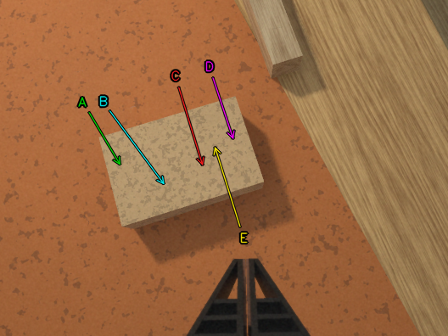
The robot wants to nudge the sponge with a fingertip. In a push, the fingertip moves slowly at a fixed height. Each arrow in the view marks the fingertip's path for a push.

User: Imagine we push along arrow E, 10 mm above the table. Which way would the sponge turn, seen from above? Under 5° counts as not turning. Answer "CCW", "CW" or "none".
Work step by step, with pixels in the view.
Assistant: The push goes from (240, 226) to (215, 147).
In the view, it goes mostly up.
The center of mass is at (183, 163).
The push's line passes right of the center of mass.
Pushing up, right of the center of mass, turns it counterclockwise.
Answer: CCW
